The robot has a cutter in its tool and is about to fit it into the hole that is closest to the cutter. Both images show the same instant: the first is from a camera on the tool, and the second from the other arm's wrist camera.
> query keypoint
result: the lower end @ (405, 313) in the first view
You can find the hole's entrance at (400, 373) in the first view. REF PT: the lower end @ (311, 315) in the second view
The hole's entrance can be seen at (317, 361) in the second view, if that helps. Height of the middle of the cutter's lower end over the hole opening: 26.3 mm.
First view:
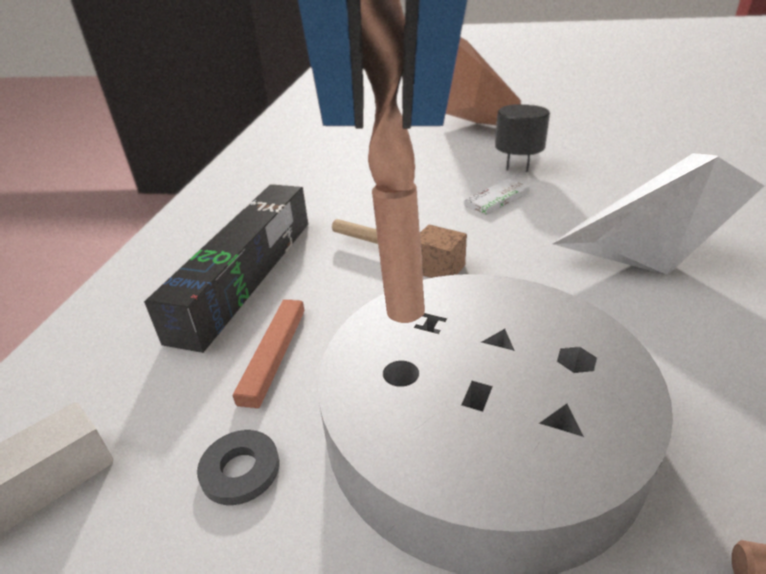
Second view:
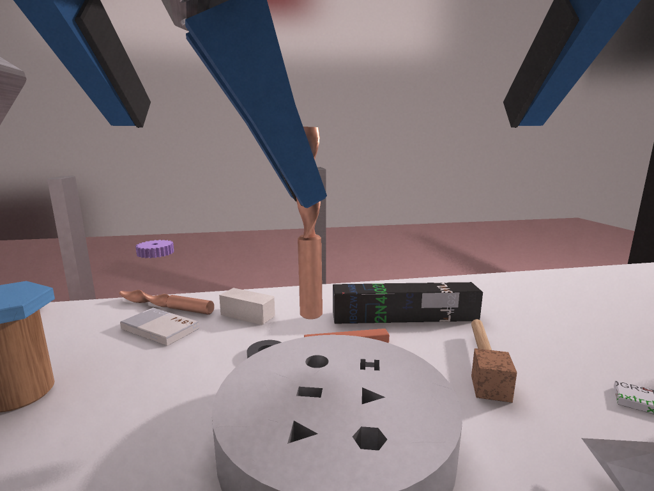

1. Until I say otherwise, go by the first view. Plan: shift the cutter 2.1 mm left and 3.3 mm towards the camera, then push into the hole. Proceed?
Not yet. That move goes the wrong way. Tilt the cutter's rear end 3° right, pivoting on its lower end. Shift the cutter 2.1 mm left and 3.3 mm away from the camera. Then slide it straight in.

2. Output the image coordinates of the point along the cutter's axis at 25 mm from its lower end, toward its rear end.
(398, 235)

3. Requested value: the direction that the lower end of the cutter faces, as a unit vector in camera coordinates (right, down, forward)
[0.10, 0.81, 0.58]

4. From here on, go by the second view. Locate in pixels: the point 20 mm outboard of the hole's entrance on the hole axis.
(316, 324)

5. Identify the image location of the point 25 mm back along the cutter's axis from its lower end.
(310, 264)

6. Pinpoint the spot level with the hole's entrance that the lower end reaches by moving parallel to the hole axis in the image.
(311, 364)

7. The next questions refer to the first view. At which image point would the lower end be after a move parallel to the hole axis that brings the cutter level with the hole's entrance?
(407, 380)
